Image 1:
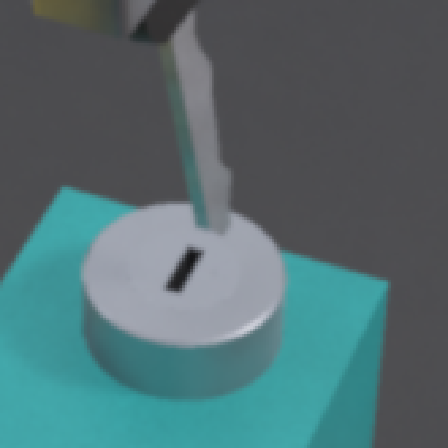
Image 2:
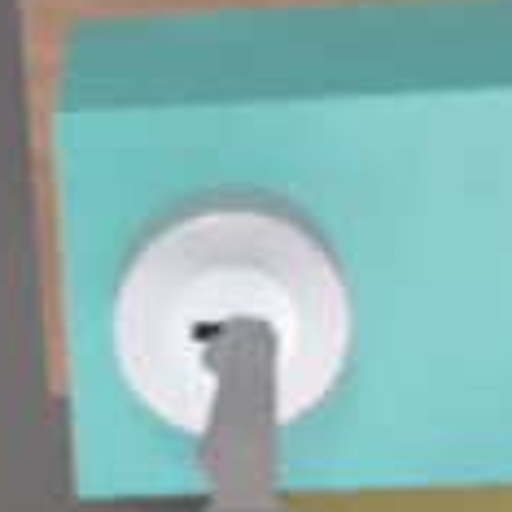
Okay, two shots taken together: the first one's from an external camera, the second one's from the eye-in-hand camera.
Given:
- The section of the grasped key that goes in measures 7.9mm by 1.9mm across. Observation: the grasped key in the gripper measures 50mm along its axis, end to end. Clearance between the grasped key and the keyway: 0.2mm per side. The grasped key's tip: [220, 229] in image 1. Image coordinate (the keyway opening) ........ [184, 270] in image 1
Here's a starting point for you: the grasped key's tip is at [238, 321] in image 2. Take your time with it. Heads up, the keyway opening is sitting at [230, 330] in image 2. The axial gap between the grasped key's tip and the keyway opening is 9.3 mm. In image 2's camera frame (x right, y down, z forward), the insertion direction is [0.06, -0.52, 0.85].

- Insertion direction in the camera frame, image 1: [0.06, 0.75, 0.66]
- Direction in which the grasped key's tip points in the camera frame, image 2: [0.10, -0.70, 0.71]
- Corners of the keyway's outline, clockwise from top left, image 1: [187, 246], [205, 251], [180, 294], [162, 289]
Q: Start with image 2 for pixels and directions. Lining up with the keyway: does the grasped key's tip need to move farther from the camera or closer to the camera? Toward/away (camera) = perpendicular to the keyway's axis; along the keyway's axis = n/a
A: Farther
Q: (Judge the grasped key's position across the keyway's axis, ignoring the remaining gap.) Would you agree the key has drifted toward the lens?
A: Yes
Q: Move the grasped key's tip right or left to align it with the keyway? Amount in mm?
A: Left, 1 mm
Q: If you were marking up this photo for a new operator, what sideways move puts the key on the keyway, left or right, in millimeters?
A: Left, 1 mm
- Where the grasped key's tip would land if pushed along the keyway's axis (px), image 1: [218, 283]
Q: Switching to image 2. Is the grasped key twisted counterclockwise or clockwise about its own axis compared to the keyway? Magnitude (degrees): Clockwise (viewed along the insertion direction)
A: Clockwise, 1.6 degrees
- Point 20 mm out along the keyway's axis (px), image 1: [187, 151]
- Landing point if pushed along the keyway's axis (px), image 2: [235, 287]
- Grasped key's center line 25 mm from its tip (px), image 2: [232, 482]
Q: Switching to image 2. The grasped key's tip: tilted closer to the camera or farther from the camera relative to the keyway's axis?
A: Closer
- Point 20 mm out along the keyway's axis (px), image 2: [237, 410]
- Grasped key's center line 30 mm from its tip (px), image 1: [178, 21]
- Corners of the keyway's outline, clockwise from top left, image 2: [190, 322], [270, 318], [270, 338], [191, 342]
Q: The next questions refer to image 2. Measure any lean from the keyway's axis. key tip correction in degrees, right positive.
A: -4.4
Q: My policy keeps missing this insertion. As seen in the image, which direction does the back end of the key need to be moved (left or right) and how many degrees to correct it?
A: Right, 4.4 degrees
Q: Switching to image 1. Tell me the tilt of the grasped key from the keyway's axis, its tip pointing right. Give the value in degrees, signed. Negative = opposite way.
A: +10.9
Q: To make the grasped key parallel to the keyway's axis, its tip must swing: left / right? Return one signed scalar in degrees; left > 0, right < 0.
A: +10.9
